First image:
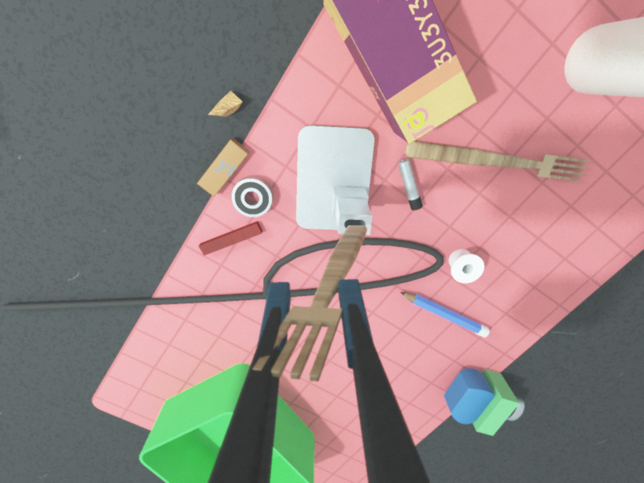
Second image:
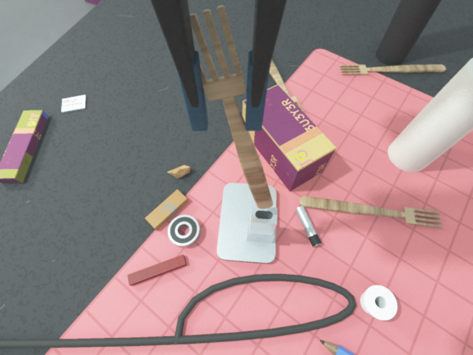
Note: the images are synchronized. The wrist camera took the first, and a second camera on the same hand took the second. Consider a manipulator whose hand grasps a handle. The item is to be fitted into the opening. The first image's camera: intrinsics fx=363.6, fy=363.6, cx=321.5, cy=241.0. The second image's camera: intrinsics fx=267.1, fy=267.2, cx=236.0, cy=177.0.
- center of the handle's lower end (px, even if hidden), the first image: (357, 228)
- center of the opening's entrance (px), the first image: (355, 224)
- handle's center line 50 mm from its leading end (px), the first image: (345, 252)
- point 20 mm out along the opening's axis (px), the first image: (358, 236)
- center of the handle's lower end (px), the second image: (265, 206)
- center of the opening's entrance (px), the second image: (264, 214)
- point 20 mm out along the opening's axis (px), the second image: (265, 206)
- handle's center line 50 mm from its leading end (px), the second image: (254, 173)
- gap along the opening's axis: 12.6 mm
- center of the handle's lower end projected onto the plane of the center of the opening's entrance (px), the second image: (264, 211)
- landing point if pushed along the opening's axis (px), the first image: (355, 221)

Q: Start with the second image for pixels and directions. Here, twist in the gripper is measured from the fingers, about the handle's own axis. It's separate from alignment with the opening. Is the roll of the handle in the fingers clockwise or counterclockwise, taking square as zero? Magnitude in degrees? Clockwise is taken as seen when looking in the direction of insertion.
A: counterclockwise, 0.8°

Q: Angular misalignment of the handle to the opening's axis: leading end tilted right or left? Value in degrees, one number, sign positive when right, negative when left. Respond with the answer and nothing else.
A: 14.8

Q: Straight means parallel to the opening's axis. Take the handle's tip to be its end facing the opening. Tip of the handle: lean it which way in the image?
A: Left

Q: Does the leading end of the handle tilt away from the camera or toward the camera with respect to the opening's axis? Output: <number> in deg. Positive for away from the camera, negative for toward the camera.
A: -3.6

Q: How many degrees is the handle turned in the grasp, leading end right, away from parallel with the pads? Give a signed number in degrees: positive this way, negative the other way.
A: 14.1

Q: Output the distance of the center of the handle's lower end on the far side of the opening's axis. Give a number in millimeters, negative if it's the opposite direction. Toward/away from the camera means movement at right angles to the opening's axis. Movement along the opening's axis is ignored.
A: 2.6

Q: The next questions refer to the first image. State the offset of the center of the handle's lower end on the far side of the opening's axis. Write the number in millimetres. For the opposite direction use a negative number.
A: -2.4

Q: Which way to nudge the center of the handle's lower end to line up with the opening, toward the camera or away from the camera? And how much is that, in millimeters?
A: away, 2.4 mm
